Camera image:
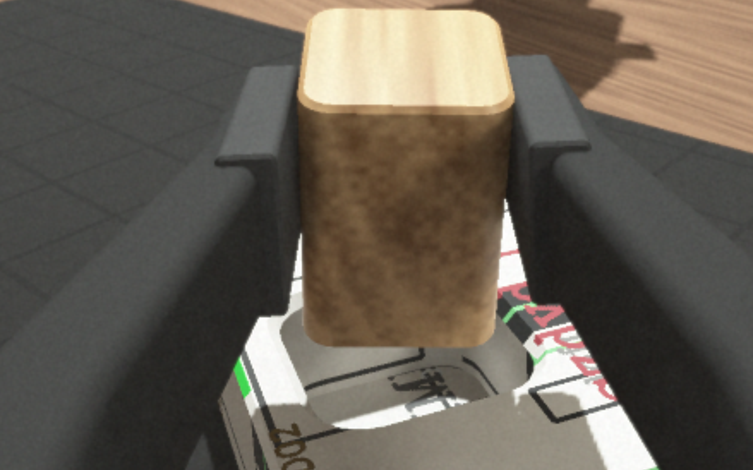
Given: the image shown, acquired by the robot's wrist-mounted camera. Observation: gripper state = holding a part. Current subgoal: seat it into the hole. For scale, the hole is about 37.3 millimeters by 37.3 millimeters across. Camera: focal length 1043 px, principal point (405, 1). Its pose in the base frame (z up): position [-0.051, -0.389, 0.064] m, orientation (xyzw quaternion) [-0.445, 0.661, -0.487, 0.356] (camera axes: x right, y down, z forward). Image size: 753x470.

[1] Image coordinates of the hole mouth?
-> (402, 335)
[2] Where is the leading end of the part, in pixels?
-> (398, 283)
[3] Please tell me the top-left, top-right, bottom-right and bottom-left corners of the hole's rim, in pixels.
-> (268, 303), (460, 260), (553, 370), (327, 432)
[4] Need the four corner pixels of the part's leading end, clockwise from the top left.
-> (317, 228), (476, 229), (491, 347), (306, 346)
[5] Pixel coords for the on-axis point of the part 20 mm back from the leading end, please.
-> (401, 184)
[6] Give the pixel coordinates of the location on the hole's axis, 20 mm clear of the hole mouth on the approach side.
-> (397, 227)
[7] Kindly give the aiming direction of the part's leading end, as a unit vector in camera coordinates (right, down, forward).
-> [-0.03, 0.89, 0.45]
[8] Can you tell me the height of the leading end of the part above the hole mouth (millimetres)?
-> 10
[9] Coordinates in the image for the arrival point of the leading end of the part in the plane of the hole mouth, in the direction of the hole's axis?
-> (400, 338)
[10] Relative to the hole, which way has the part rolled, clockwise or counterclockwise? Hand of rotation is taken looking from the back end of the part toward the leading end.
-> clockwise
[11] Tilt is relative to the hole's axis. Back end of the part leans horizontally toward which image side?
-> Right
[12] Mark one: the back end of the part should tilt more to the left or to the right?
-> left
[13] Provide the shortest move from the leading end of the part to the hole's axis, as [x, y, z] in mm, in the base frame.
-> [0.9, -0.6, 0.0]
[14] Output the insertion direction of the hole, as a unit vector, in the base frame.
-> [0.00, 0.00, -1.00]
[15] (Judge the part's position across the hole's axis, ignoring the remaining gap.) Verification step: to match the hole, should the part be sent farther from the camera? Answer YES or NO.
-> YES
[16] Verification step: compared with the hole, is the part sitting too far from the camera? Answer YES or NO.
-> NO
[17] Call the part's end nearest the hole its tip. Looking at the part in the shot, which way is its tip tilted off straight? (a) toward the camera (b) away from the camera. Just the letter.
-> b
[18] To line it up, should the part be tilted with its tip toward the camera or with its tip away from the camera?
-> Tilt it 11° with its tip toward the camera.
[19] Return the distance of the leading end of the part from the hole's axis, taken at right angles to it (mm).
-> 1
